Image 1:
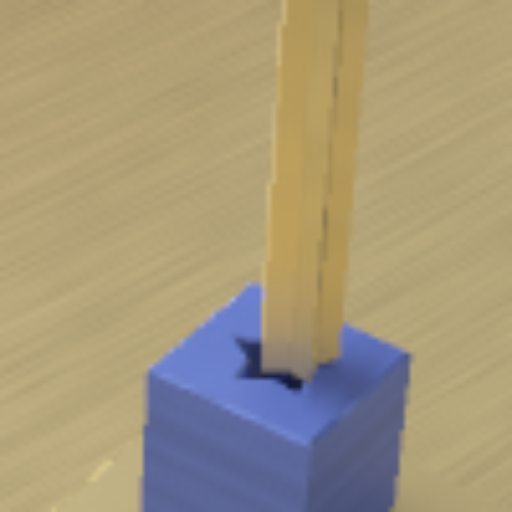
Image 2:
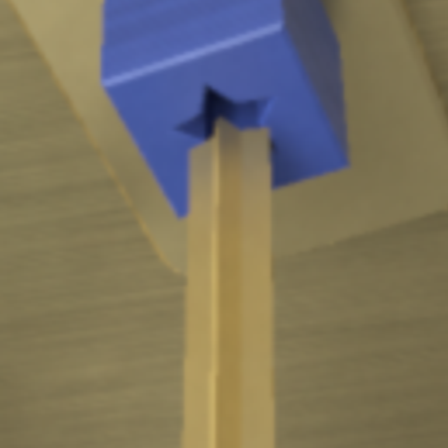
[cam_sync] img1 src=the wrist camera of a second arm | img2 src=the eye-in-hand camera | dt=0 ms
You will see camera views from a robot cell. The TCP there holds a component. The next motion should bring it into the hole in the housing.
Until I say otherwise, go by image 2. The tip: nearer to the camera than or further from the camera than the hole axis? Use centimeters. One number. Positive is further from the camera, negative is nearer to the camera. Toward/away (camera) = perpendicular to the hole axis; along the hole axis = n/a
+0.1
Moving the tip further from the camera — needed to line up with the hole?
no
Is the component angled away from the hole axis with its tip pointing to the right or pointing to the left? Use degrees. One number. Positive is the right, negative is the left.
+1
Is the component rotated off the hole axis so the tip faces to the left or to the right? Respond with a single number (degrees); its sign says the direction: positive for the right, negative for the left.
+1
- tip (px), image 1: (295,356)
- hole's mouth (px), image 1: (281,358)
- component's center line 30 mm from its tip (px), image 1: (316,77)
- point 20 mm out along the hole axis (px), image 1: (296,176)
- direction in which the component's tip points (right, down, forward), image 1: [-0.05, 0.84, 0.55]
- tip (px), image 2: (234,148)
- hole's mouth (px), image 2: (228,128)
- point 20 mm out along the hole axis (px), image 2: (231,286)
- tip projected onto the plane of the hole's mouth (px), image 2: (233,140)
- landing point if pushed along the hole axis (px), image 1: (294,365)
